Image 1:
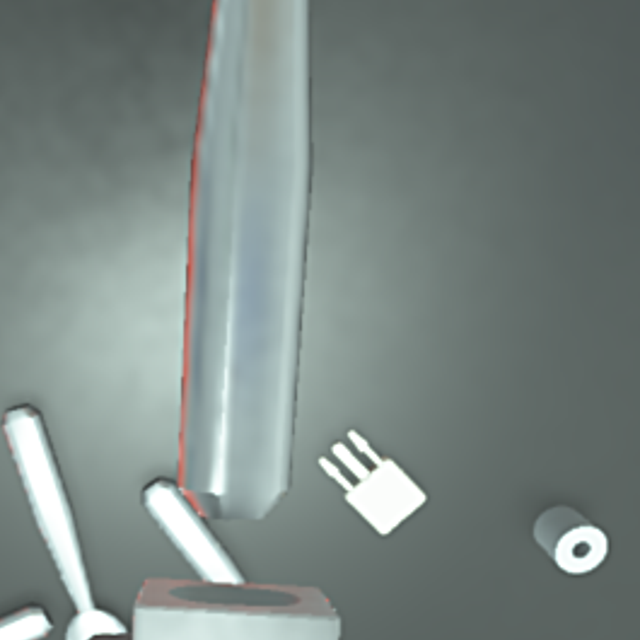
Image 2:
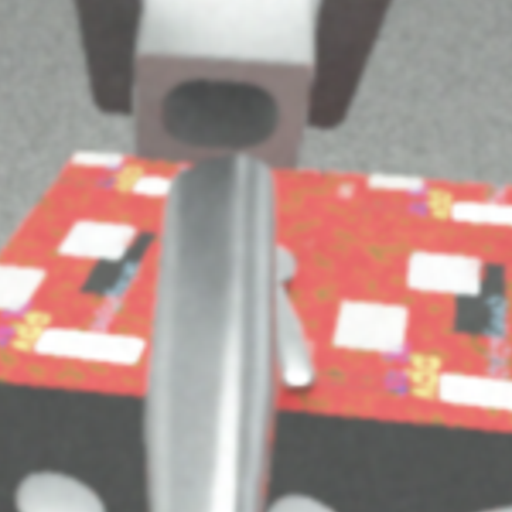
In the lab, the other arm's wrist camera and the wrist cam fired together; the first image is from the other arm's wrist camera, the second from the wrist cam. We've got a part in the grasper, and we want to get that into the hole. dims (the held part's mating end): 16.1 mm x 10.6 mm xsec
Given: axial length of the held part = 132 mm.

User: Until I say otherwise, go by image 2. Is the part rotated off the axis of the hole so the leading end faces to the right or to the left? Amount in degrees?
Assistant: 0.4 deg left
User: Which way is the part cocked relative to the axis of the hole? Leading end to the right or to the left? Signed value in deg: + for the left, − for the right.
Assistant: 0.4
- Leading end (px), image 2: (220, 174)
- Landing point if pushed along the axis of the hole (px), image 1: (228, 592)
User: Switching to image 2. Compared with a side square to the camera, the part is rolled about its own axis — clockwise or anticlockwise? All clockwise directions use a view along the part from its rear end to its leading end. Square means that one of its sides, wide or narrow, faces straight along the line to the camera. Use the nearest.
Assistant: Anticlockwise
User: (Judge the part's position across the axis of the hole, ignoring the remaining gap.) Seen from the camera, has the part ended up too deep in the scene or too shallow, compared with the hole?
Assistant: Too deep
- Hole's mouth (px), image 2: (219, 115)
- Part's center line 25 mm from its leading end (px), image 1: (242, 331)
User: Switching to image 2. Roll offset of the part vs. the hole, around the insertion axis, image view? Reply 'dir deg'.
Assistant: ccw 22.6
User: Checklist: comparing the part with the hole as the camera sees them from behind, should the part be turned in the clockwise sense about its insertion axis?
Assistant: Yes
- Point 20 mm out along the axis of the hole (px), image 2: (213, 205)
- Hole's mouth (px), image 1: (234, 595)
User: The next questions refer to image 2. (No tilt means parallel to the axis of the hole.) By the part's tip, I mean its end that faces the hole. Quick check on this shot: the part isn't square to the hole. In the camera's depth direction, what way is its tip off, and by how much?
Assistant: Away from the camera, 5.7°
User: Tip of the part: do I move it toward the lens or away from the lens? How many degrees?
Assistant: Toward the lens, 5.7°
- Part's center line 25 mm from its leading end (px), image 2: (215, 285)
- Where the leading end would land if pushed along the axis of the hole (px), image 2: (223, 127)
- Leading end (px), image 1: (232, 514)
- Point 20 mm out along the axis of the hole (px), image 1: (242, 450)
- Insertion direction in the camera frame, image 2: [0.09, -0.77, 0.63]
